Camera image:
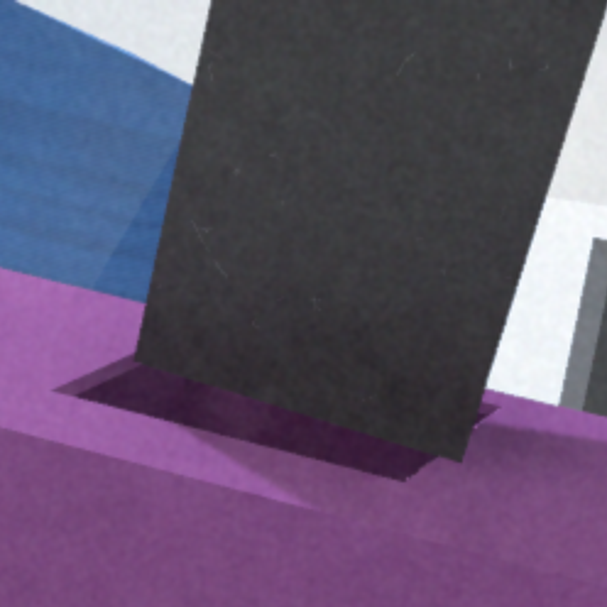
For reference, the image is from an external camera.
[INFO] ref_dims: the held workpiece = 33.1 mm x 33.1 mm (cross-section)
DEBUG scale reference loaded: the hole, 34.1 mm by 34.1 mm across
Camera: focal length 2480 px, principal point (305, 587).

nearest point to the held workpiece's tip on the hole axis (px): (298, 333)

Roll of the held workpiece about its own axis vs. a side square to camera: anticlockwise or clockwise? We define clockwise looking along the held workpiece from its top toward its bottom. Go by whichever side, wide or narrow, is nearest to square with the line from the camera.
clockwise

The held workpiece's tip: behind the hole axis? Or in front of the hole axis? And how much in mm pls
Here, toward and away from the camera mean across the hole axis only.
4.2 mm behind

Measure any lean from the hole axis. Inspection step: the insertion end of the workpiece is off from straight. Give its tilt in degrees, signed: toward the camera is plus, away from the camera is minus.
-18°
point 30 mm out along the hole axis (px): (337, 102)

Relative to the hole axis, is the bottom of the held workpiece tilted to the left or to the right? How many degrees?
4° left

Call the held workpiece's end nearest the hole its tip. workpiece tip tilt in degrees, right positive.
-4
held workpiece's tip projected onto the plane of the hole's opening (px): (320, 394)
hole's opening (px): (286, 399)

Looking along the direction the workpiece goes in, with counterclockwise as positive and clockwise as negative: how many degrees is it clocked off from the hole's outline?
10°

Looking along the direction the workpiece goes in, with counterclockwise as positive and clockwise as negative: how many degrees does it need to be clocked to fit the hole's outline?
-10°
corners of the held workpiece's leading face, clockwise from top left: (214, 210), (510, 301), (461, 463), (133, 361)
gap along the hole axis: 6.8 mm
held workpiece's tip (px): (331, 329)
